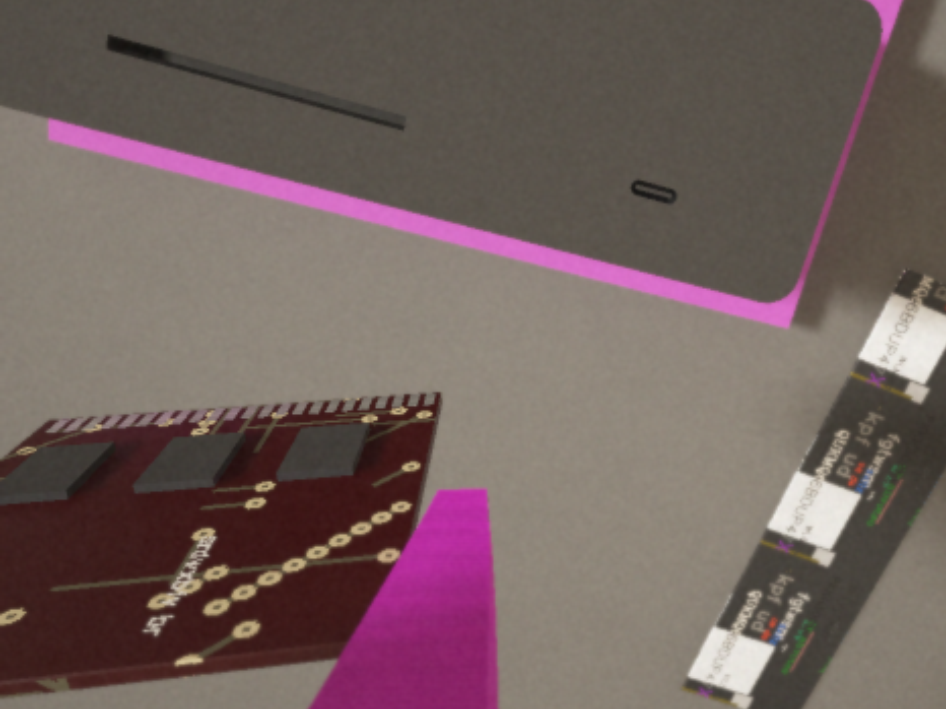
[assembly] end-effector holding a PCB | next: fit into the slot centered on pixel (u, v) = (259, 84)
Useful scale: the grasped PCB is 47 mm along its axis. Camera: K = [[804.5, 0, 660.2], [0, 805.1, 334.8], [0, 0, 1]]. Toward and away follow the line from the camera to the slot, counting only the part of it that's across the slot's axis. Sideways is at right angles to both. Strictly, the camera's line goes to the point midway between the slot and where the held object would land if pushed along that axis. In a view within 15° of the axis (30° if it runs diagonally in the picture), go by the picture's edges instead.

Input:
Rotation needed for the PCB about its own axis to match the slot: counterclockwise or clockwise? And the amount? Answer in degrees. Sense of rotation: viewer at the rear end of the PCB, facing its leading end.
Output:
16 degrees clockwise
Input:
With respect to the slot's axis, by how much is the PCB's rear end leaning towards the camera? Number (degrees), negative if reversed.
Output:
5
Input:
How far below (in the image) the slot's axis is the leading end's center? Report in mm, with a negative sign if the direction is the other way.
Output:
40
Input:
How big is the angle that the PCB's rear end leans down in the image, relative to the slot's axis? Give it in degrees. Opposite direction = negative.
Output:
4
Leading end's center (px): (253, 410)
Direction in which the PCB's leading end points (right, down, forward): [-0.16, -0.35, 0.92]
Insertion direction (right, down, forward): [-0.06, -0.33, 0.94]
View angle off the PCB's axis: 30 degrees
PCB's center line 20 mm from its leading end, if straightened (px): (174, 488)
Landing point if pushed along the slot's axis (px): (359, 305)
